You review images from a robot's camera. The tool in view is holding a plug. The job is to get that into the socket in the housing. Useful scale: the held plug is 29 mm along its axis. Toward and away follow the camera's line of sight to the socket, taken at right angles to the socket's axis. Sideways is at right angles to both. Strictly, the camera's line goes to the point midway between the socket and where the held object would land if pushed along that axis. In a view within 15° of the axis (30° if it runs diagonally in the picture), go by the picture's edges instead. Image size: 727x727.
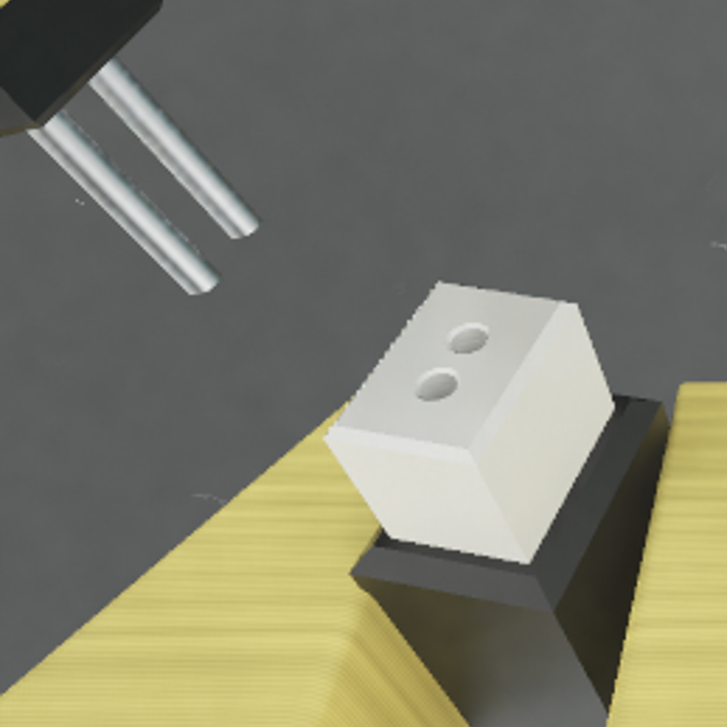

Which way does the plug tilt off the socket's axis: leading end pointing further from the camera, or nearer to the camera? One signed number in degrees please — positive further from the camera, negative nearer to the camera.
-12
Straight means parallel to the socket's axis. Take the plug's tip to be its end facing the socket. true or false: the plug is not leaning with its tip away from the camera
true
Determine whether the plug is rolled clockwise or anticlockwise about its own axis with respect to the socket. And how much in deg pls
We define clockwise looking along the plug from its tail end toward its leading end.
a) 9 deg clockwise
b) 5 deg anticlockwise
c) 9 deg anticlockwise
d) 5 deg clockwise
c
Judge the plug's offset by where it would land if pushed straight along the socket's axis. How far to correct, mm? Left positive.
-4 mm
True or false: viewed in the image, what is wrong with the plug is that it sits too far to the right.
False
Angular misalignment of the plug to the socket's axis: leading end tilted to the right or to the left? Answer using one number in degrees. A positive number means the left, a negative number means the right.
-10
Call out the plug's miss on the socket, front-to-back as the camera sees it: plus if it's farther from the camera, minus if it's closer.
-4 mm
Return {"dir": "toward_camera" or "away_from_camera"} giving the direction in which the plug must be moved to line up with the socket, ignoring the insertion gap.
{"dir": "away_from_camera"}
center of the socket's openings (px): (452, 360)
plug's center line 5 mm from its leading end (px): (91, 112)
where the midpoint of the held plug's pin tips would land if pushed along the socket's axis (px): (375, 483)
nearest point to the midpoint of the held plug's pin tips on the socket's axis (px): (334, 128)
